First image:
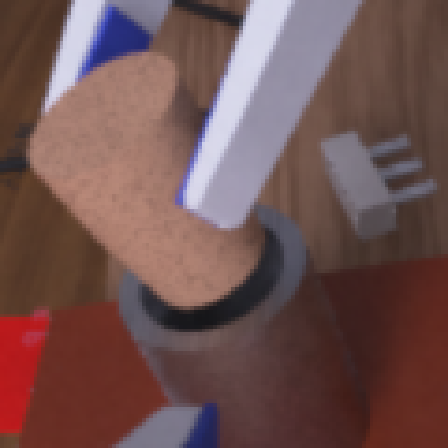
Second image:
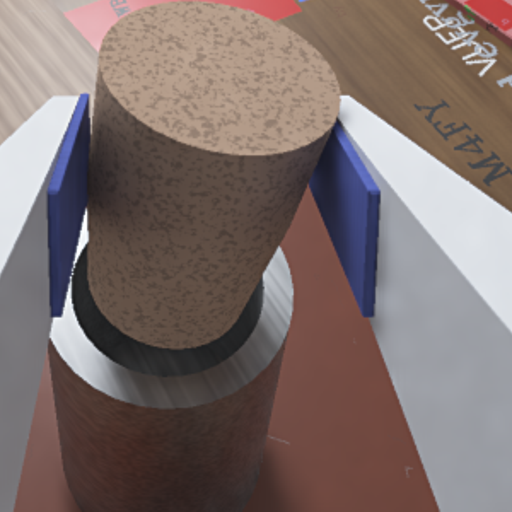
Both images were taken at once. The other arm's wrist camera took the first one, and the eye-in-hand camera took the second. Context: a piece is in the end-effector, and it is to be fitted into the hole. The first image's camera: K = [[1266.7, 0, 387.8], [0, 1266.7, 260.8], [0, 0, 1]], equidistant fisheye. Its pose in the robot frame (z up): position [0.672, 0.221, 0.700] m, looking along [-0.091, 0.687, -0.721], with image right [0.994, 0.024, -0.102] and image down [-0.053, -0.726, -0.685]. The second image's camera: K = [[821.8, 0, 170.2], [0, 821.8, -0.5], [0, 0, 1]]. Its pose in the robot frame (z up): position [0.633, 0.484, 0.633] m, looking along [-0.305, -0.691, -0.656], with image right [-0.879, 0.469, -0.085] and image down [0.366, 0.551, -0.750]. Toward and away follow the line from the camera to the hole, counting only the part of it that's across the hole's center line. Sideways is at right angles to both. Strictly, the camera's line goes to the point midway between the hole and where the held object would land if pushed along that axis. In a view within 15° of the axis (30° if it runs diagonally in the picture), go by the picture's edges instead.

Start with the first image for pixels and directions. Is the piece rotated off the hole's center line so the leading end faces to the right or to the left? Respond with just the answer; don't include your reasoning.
right
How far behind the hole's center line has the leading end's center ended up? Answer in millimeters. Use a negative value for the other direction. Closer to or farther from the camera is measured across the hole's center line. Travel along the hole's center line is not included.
1
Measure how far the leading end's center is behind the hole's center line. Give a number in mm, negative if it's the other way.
1
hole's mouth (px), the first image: (210, 273)
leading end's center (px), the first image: (209, 258)
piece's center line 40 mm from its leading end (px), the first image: (116, 133)
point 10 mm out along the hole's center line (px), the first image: (196, 242)
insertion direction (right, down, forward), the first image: [0.22, 0.67, 0.70]
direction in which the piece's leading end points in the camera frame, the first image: [0.39, 0.63, 0.67]
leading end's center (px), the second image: (167, 277)
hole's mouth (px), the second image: (167, 282)
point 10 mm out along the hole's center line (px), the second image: (168, 248)
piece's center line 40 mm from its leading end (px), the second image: (212, 100)
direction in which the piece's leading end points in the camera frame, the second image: [-0.17, 0.83, 0.53]
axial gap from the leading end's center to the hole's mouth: 4 mm
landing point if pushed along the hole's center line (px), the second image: (166, 289)
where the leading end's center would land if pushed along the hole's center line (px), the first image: (214, 269)
